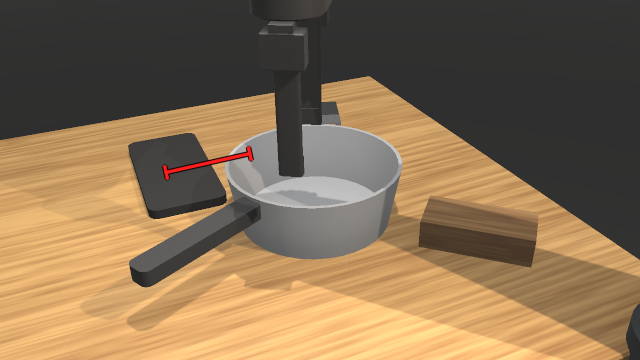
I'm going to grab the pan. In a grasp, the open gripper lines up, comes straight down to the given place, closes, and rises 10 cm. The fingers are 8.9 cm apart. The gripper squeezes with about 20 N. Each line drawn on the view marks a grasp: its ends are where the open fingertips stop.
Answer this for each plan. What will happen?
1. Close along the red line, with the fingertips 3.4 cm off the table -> The fingers miss it, and close on air.
